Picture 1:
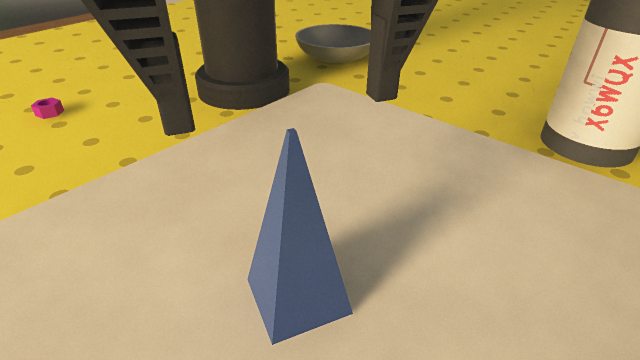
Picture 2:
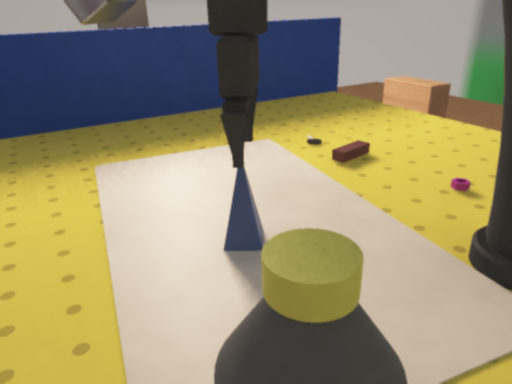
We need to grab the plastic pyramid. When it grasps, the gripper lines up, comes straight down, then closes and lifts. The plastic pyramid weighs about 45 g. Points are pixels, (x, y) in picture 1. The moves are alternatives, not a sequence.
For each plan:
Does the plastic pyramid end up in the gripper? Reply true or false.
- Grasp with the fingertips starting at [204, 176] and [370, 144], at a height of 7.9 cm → true
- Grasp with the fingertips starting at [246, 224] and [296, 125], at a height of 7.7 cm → false
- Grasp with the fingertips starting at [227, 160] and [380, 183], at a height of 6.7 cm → false
